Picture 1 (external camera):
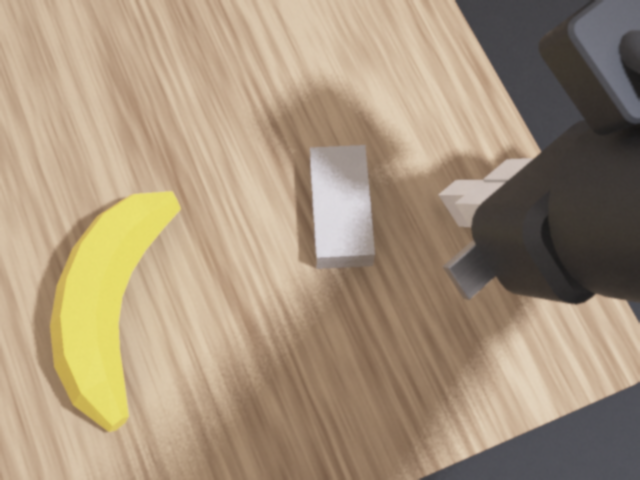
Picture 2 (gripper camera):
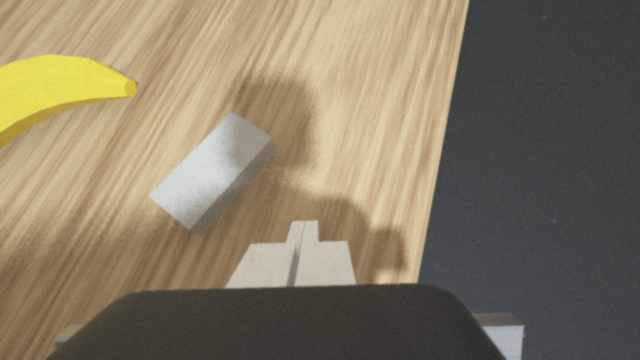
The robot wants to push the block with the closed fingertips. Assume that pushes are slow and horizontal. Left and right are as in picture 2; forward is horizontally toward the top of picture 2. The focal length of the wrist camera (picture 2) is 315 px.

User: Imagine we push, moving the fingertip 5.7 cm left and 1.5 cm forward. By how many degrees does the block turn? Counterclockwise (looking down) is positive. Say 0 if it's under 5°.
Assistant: -31
